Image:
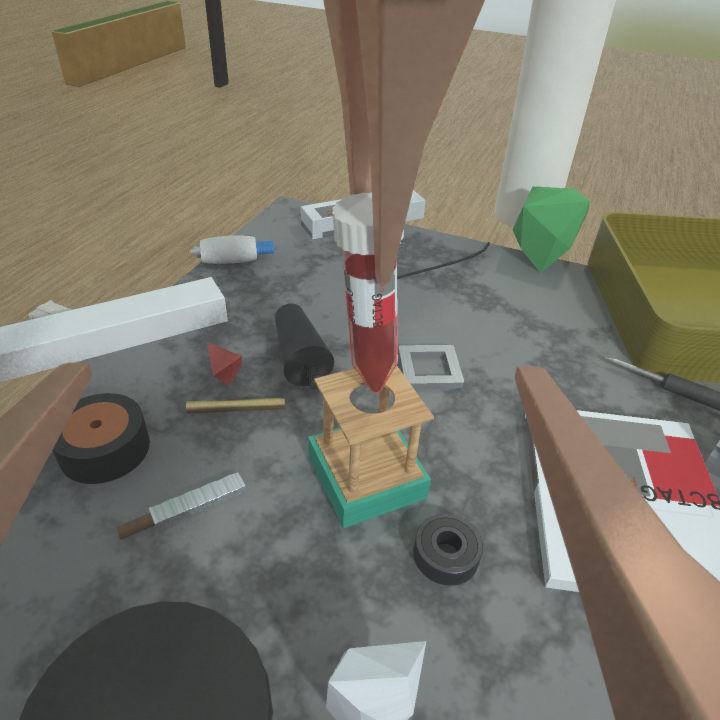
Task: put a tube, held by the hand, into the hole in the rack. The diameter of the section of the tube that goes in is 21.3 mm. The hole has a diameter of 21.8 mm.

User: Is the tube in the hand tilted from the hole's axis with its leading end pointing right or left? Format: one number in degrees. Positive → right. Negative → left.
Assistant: 5.2
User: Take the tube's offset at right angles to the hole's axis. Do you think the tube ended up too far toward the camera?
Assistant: No
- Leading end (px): [376, 389]
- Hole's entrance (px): [372, 397]
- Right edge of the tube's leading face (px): [381, 389]
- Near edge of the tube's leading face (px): [375, 393]
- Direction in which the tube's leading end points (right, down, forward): [0.05, 0.74, 0.67]
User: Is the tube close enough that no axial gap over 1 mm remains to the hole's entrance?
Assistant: Yes
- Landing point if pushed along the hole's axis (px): [375, 390]
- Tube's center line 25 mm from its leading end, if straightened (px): [379, 349]
